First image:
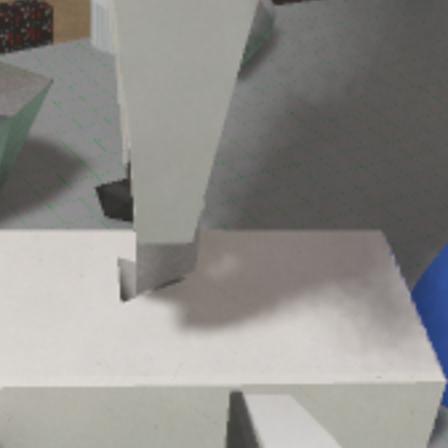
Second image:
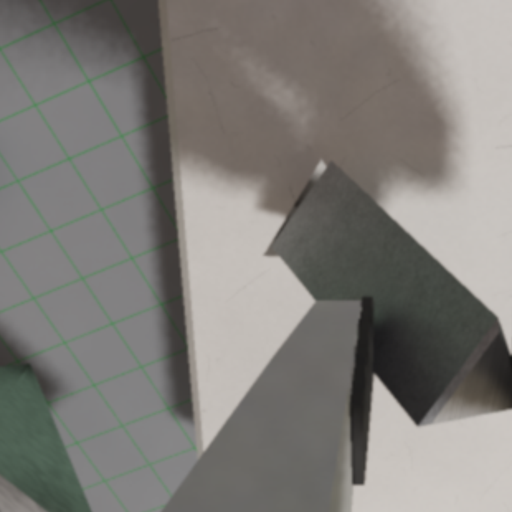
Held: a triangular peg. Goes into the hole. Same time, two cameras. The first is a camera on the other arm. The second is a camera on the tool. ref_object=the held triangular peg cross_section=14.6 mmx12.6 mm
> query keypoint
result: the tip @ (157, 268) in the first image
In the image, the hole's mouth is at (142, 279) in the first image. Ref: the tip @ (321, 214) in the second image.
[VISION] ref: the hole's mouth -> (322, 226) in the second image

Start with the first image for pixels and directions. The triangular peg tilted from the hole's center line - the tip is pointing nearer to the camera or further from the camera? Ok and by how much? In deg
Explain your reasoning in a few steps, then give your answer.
If it were straight, the triangular peg would be seen about 55° from end-on
It's seen about 26° from end-on
Its tail end leans 55 - 26 = 29° nearer to the camera, so its tip points further from the camera
So: Further, 29°
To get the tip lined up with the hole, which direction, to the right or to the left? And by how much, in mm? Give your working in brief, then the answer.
Tip at (157, 268), hole at (142, 279)
Gap along the axis ≈ 3.0 mm
Pushed straight in, it lands at (156, 279)
Its miss has a component of 14.8 px to the right
Scale that way ≈ 4.51 px/mm
Offset = 14.8 / 4.51 = 3.3 mm
So: Left, 3.3 mm
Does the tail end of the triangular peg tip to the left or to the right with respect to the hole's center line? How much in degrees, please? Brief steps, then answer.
Tip at (157, 268)
10 mm back along its center line: (158, 247)
If it were straight, that would be at (159, 230)
The difference has a component of 0.3 px to the left
At about 4.69 px/mm, that's 0.3 / 4.69 = 0.1 mm
Its tail end leans asin(0.1 / 10) = 1° that way, so its tip points to the right
So: Left, 1°
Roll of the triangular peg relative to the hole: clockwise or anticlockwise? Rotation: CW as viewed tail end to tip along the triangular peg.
Clockwise
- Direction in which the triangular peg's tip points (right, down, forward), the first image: [0.05, 0.36, 0.93]
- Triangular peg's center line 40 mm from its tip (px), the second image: (466, 367)
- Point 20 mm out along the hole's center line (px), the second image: (308, 292)
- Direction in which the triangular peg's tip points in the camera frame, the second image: [-0.49, -0.46, 0.74]
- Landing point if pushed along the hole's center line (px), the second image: (323, 205)
